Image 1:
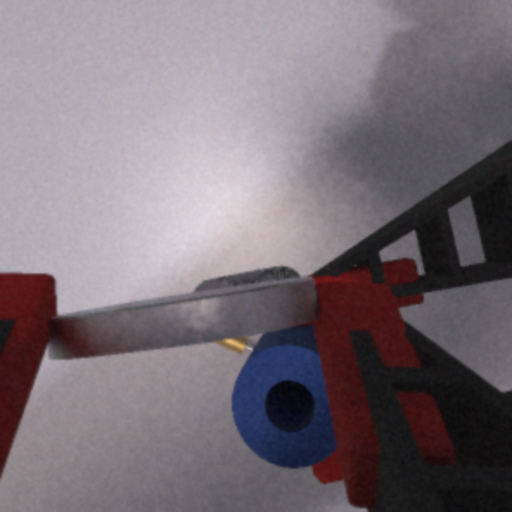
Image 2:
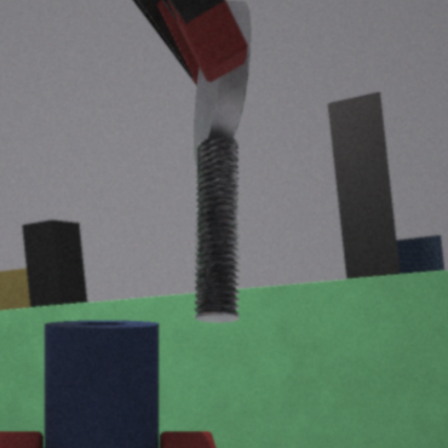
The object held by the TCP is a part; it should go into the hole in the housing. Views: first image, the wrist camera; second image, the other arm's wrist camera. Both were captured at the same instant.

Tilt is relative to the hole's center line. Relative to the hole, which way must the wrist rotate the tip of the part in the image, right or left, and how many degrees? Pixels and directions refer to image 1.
Left, 13 degrees
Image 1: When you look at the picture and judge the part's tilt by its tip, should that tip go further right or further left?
The tip should go further left.
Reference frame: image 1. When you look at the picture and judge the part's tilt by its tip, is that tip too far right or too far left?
The tip is too far right.
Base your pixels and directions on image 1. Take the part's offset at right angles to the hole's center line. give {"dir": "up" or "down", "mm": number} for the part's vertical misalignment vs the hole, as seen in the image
{"dir": "up", "mm": 20}
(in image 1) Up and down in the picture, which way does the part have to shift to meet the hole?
Down
